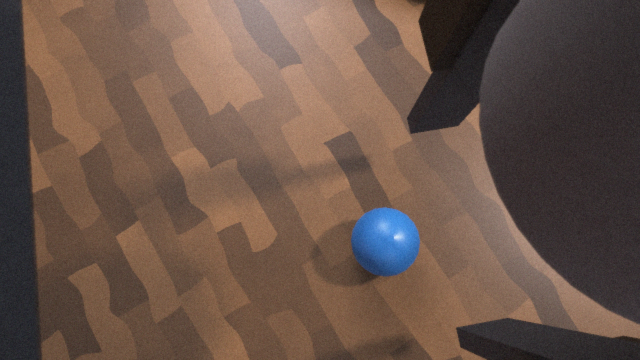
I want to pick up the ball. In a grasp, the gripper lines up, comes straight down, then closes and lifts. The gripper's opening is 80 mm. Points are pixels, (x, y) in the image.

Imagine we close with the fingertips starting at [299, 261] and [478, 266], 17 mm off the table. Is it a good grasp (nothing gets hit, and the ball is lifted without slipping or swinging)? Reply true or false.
true
